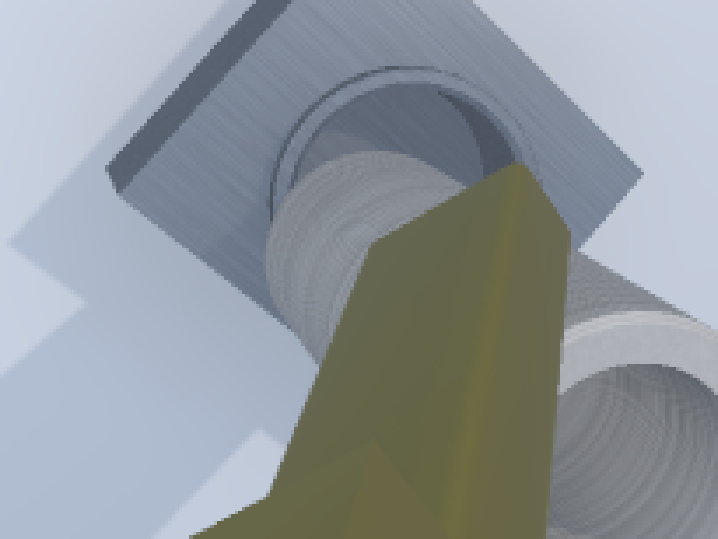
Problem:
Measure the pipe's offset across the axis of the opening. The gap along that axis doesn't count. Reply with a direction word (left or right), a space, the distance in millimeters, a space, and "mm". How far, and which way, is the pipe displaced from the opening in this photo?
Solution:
left 7.9 mm
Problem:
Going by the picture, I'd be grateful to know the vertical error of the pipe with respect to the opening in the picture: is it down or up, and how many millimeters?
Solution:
Down, 8.7 mm
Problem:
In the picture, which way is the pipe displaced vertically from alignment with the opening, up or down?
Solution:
Down
